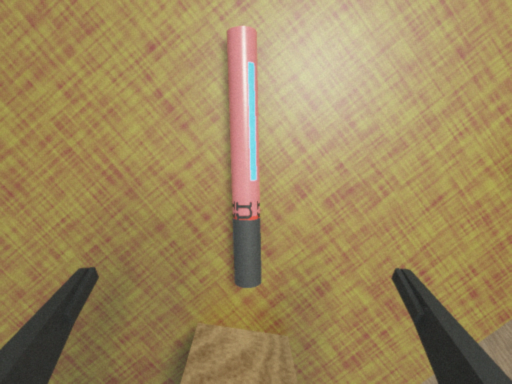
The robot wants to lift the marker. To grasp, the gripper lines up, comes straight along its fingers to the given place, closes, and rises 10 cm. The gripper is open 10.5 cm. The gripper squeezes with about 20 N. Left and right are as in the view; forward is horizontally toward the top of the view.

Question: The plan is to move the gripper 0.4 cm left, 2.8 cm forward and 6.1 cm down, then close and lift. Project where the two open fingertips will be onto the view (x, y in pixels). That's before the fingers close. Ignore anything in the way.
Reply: (143, 175) and (336, 177)

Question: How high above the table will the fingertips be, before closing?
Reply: 1.5 cm

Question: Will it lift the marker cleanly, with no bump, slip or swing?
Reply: No.

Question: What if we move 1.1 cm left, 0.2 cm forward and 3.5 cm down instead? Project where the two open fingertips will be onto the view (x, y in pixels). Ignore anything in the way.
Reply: (111, 236) and (333, 237)

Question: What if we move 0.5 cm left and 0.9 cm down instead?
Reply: (97, 261) and (368, 262)
